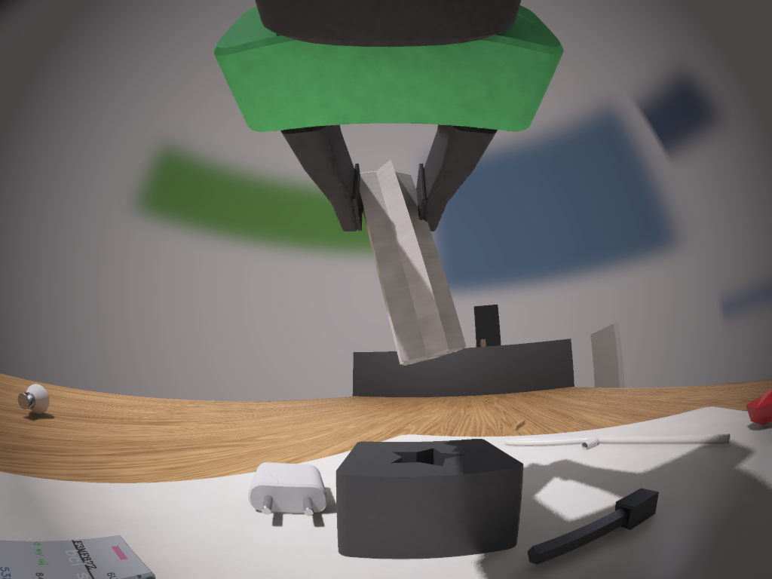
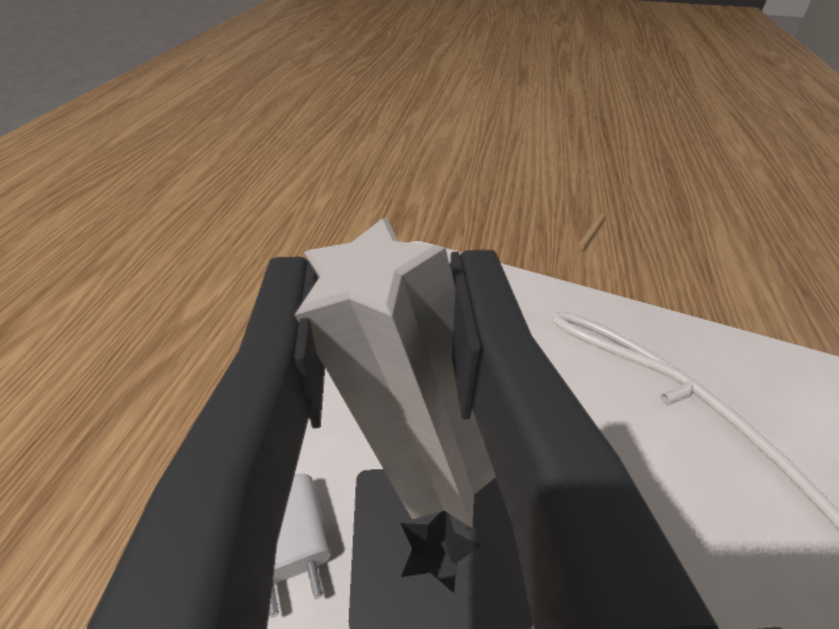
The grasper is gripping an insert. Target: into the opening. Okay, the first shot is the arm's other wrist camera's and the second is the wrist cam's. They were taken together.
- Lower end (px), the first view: (431, 358)
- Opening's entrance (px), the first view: (424, 456)
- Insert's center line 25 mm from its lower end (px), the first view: (417, 307)
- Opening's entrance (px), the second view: (436, 547)
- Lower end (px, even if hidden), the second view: (450, 484)
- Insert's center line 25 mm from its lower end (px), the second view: (436, 449)
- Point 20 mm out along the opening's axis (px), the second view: (438, 526)
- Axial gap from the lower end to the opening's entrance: 45 mm
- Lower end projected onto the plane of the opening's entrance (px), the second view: (444, 537)
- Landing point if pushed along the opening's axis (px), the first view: (431, 454)
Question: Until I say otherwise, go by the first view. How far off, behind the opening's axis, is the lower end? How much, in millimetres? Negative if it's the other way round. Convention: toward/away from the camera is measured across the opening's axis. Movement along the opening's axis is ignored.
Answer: 4
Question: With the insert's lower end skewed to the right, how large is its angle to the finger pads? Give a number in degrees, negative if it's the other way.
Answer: 14
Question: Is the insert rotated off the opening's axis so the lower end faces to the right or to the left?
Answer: Right
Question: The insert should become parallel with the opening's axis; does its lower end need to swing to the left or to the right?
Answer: Left
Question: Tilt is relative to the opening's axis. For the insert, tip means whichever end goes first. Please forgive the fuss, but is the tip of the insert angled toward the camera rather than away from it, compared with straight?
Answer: No
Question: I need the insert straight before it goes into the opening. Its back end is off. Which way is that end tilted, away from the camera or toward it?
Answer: Toward the camera.
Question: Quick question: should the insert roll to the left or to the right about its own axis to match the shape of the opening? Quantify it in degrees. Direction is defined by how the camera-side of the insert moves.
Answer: 2° left
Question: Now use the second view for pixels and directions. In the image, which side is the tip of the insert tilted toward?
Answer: Right
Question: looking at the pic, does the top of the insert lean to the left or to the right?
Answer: left
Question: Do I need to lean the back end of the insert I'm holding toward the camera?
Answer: No.
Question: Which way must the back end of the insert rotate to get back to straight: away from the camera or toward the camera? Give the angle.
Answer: Away from the camera, 3°
